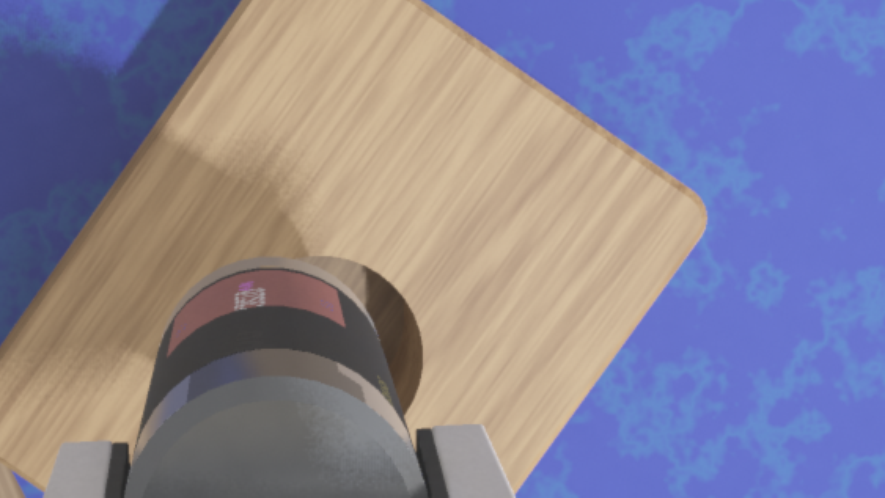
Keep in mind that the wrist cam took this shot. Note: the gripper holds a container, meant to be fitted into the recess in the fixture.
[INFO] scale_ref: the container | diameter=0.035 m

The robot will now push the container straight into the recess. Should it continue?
Not yet. Shift the container 8.5 mm to the right and 8.8 mm further from the camera. Then guide it straight in.
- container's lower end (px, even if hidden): (269, 362)
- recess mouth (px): (320, 357)
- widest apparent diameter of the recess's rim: 206 px
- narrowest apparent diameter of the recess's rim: 201 px
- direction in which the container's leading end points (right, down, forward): [0.01, -0.08, 1.00]
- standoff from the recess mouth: 28.6 mm
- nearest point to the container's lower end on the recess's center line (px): (330, 411)
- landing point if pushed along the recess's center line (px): (267, 315)
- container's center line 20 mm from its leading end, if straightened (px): (271, 404)
